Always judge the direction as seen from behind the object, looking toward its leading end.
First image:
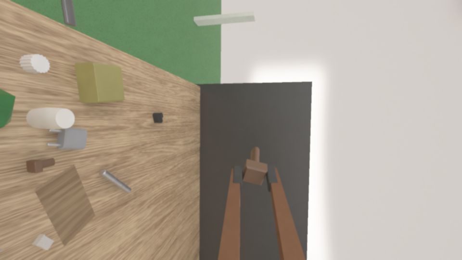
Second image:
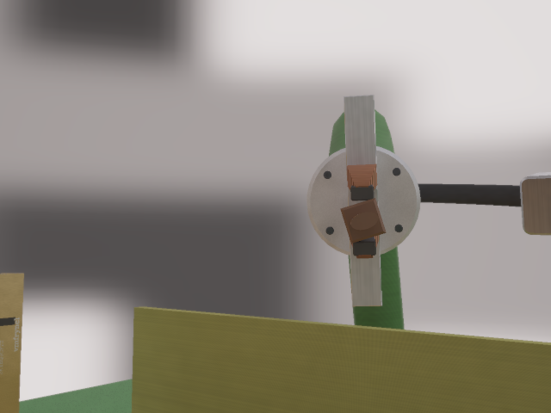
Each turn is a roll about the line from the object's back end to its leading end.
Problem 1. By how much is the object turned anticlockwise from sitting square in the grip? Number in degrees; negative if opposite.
-15
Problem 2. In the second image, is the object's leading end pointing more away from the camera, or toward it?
Toward
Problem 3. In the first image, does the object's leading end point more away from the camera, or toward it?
Away
